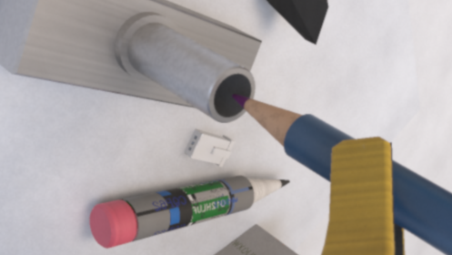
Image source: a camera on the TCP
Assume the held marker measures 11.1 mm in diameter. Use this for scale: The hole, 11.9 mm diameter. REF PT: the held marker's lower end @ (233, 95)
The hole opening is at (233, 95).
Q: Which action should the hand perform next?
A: It's lined up and straight, so slide it straight in.

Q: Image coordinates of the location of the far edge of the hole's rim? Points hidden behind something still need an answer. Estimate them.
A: (247, 104)

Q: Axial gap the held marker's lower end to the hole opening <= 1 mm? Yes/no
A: Yes

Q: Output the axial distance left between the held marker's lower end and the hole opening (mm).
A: 0.2 mm

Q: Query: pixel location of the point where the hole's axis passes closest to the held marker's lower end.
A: (233, 96)

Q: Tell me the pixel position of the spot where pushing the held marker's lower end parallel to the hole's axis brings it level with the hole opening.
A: (233, 95)
